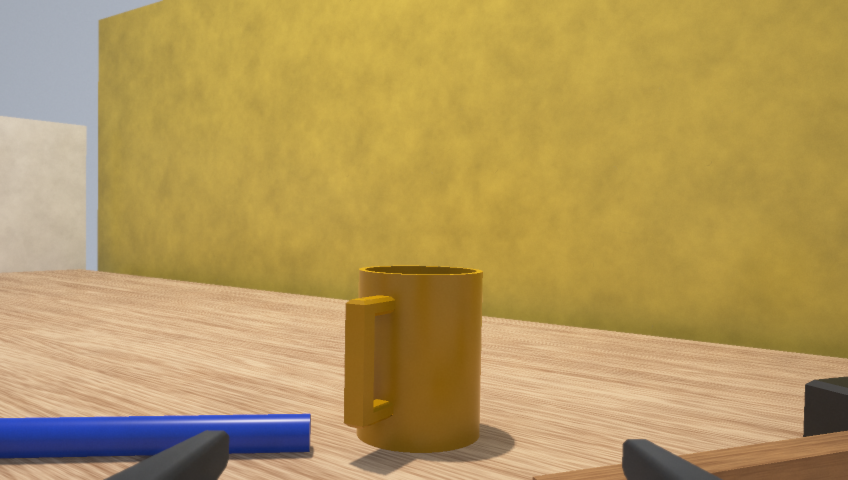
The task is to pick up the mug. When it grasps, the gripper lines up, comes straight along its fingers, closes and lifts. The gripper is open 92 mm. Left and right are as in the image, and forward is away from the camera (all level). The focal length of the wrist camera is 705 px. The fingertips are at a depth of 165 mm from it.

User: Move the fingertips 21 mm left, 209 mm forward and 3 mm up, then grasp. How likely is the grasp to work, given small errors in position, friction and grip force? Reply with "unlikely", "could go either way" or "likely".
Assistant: likely
